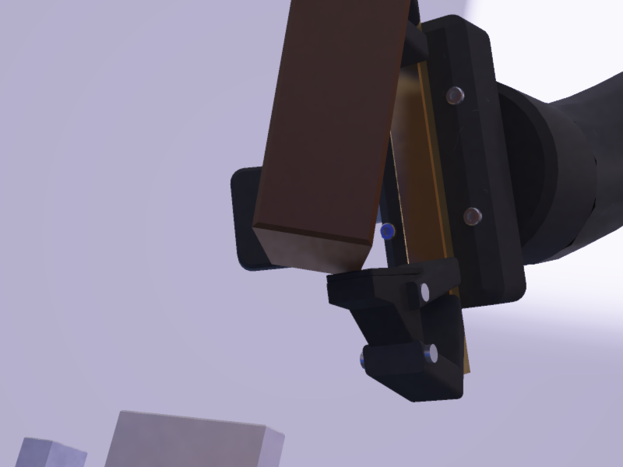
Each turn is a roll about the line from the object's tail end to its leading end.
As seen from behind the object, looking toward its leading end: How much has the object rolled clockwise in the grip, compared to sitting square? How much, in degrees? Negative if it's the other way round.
-16
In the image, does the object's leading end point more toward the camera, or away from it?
Toward
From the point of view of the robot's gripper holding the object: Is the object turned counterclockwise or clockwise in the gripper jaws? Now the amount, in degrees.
Counterclockwise, 16°
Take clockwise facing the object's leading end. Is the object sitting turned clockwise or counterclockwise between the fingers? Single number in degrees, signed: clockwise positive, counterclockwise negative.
16
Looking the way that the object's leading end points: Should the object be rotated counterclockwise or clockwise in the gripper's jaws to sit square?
Clockwise
